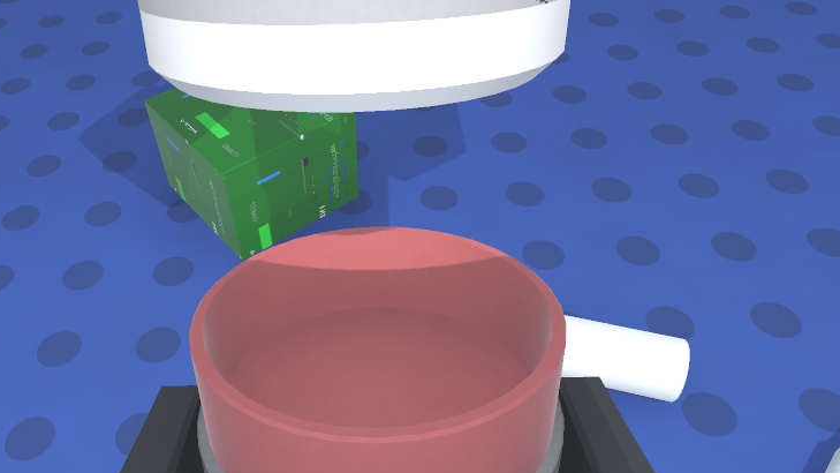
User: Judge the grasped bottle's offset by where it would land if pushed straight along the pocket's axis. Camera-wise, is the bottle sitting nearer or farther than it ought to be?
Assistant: farther
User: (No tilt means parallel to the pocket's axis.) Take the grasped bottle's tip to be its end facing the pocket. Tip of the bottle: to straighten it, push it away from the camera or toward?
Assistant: Away
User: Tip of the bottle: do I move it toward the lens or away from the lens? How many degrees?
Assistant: Away from the lens, 2.0°
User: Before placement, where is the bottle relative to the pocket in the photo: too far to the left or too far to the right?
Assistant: It's too far to the left.
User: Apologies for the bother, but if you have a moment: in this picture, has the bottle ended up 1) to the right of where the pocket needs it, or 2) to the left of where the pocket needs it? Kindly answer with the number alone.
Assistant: 2
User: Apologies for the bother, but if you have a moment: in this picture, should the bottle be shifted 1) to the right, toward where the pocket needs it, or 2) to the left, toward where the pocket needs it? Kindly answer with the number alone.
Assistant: 1
